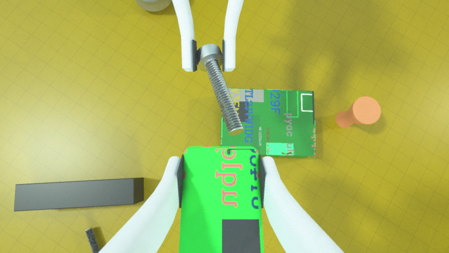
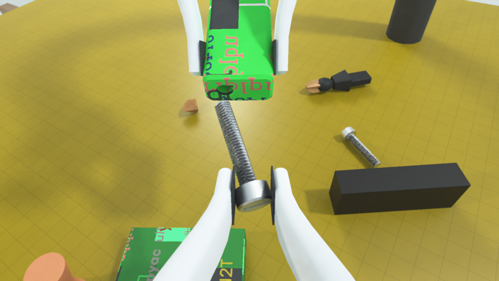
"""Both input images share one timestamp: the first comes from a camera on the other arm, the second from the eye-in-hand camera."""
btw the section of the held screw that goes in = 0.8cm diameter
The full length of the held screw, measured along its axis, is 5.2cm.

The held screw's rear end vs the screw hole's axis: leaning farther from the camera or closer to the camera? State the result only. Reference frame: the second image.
closer
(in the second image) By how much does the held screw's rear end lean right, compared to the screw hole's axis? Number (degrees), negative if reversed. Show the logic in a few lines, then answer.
Tip at (222, 105)
50 mm back along its center line: (254, 202)
If it were straight, that would be at (217, 208)
The difference has a component of 37.3 px right
At about 2.48 px/mm, that's 37.3 / 2.48 = 15.0 mm
Its rear end leans asin(15.0 / 50) = 17° that way, so its tip points left
Answer: +17
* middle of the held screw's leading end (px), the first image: (236, 132)
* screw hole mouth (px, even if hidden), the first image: (235, 152)
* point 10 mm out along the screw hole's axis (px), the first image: (234, 133)
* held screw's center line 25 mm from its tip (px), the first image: (221, 90)
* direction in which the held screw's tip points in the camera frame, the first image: [0.30, 0.88, -0.37]
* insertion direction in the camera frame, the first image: [0.00, 0.92, -0.40]
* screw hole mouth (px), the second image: (224, 91)
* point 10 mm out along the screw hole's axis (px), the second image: (224, 107)
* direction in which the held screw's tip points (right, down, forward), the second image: [-0.30, -0.84, 0.45]
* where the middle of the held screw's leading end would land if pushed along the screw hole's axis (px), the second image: (223, 88)
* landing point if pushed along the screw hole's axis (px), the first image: (236, 151)
